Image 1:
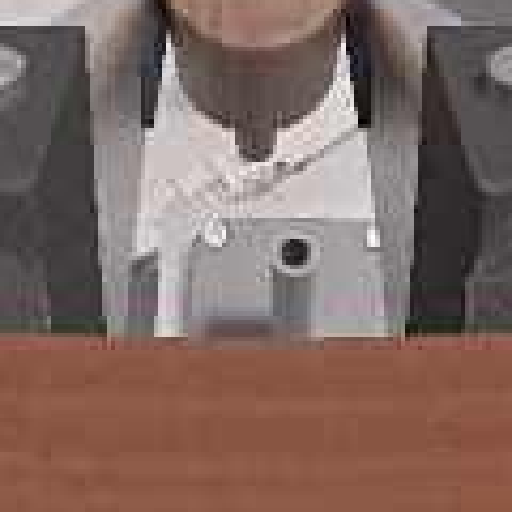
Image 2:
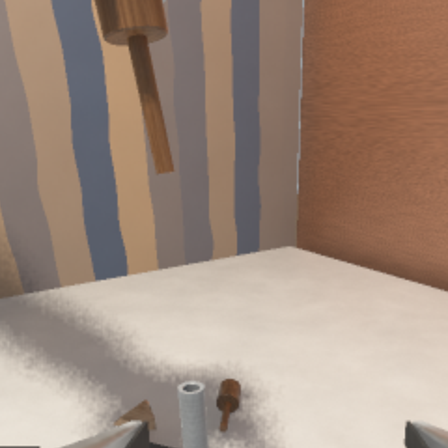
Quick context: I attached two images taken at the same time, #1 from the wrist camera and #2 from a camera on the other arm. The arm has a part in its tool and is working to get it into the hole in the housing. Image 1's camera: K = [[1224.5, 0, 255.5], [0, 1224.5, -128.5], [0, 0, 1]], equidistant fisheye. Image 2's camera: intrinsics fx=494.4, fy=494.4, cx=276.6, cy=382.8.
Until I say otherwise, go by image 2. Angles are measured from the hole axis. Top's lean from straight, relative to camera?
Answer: 6° away from the camera.
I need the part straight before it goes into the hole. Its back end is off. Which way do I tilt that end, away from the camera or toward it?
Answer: Toward the camera.
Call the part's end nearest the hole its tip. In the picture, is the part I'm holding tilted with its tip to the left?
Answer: No
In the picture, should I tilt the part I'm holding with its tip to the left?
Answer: Yes
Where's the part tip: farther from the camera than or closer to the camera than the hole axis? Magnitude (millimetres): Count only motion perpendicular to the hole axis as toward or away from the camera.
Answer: 10.3 mm farther
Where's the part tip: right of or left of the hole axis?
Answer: left
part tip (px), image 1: x=256, y=143
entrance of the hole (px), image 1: x=294, y=252
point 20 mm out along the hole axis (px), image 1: x=296, y=210
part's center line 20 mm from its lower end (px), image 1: x=256, y=95
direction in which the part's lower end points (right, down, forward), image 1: [0.00, 0.47, 0.88]
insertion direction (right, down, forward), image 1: [0.01, 0.62, 0.79]
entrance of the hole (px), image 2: x=191, y=387
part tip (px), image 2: x=165, y=172
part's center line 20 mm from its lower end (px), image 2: x=148, y=93
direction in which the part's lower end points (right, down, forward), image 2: [0.14, 0.90, 0.40]
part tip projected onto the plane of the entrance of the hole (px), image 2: x=183, y=373
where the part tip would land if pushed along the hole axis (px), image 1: x=261, y=298
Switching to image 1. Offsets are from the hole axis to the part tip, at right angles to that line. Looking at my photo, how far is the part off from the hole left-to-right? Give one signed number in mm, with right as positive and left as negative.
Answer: -5.8 mm
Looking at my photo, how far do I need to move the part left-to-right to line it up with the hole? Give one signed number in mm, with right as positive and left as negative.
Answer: +5.8 mm
